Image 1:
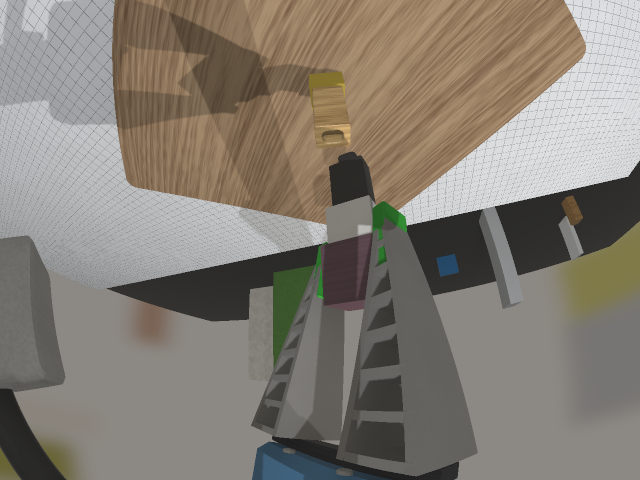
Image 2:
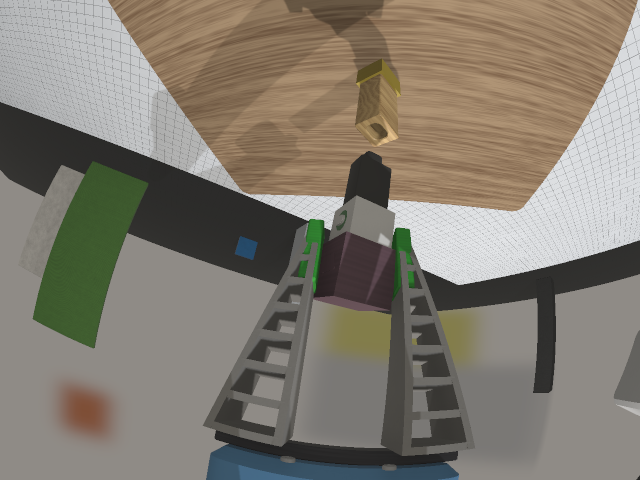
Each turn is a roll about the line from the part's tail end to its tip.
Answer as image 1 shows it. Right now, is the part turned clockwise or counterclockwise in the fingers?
Clockwise
